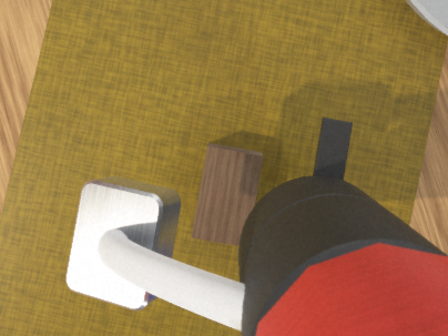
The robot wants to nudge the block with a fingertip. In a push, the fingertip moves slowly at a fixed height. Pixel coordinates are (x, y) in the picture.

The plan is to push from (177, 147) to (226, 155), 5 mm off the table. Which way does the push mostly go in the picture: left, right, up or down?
right

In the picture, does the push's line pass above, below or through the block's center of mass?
Above it

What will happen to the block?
It slides, and turns clockwise by about 25° (seen from above).
